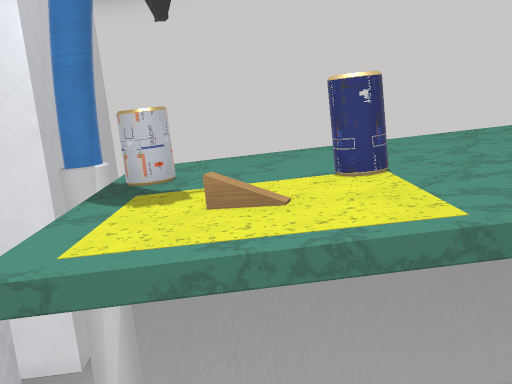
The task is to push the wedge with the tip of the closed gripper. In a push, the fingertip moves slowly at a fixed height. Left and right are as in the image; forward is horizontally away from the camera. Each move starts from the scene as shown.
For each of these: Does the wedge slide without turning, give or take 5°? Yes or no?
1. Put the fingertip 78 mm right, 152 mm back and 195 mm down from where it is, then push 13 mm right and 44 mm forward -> No
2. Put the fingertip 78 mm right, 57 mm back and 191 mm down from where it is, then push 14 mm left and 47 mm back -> No
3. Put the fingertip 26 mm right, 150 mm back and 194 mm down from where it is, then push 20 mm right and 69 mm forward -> No
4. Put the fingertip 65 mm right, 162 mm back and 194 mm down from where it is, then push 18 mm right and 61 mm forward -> No
